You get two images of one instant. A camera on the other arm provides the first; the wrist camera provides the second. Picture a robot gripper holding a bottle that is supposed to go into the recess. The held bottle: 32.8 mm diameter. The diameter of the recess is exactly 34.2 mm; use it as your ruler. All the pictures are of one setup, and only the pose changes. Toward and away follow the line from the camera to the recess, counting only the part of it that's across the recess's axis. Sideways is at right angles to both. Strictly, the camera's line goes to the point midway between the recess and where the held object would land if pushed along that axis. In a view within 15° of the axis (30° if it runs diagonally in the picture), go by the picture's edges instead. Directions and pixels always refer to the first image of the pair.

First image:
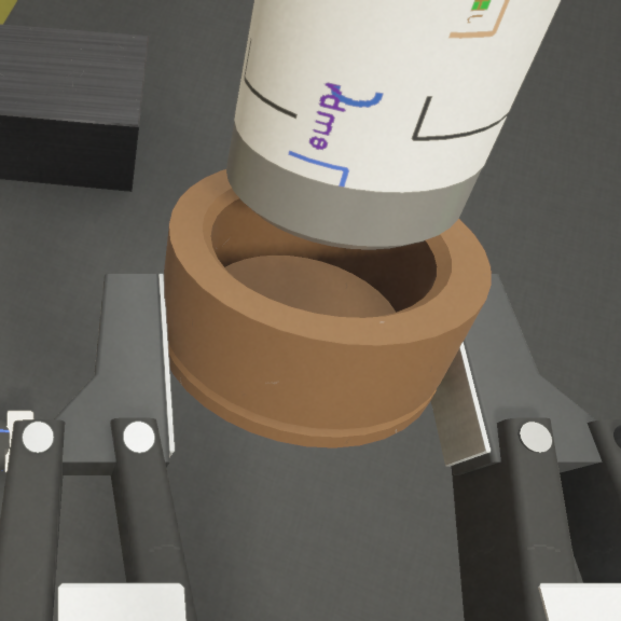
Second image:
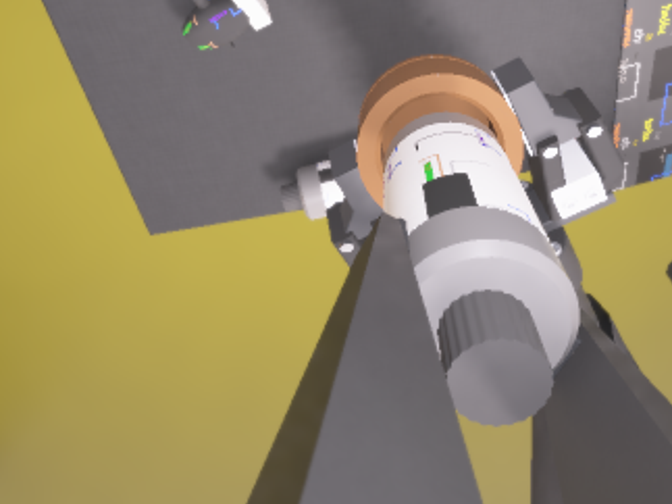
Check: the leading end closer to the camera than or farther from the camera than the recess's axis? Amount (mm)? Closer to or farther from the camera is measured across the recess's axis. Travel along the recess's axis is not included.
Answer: 0.0 mm
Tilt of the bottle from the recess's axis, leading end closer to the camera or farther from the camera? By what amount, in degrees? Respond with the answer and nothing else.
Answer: 0 deg

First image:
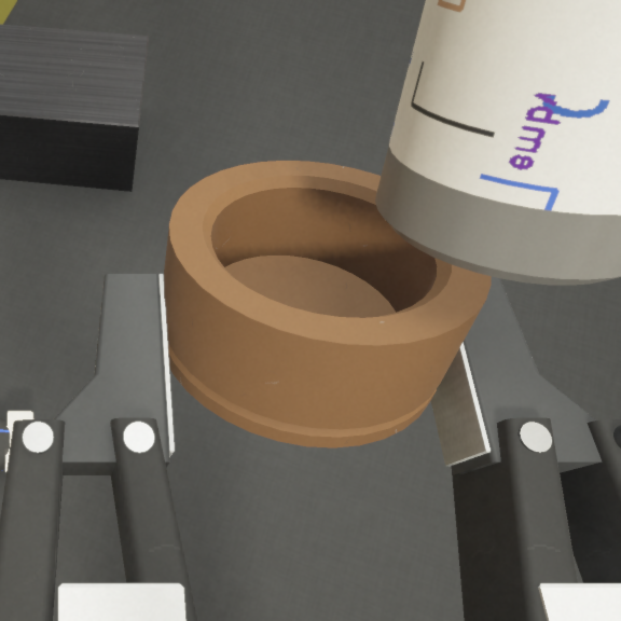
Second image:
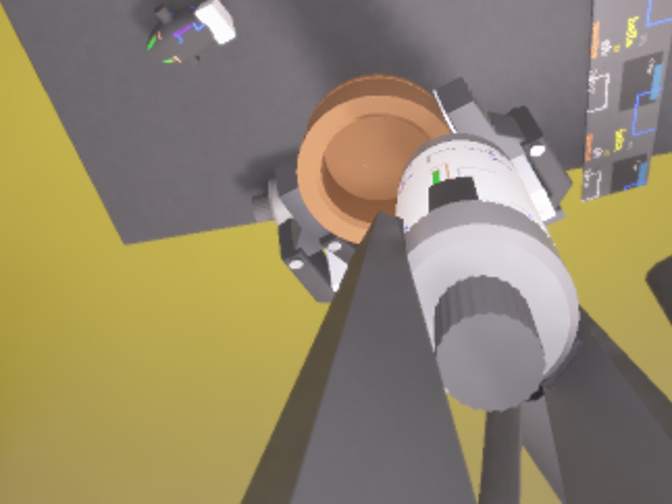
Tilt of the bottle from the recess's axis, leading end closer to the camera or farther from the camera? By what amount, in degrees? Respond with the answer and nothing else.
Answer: 7 deg closer

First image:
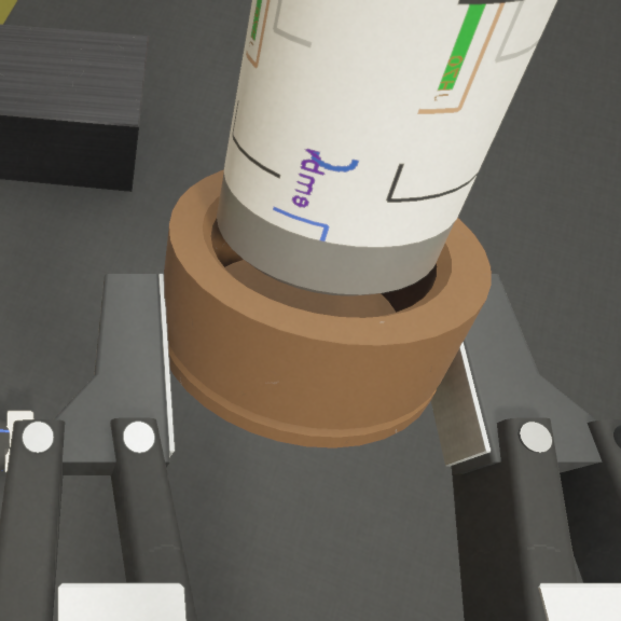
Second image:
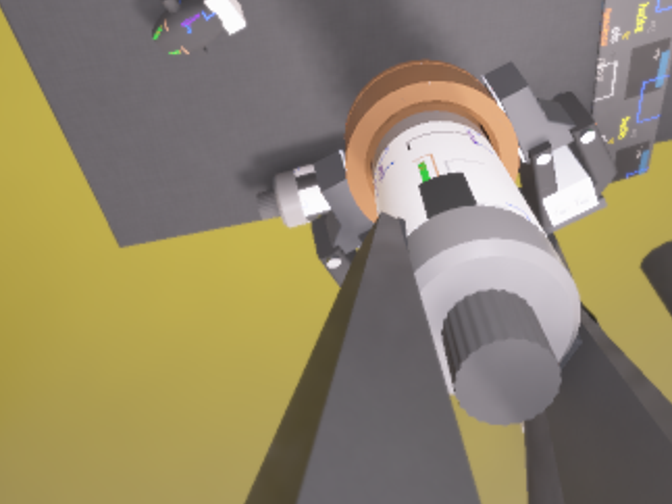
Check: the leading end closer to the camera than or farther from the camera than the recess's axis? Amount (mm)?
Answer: 0.0 mm
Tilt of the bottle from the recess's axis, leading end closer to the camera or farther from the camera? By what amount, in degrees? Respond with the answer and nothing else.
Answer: 0 deg
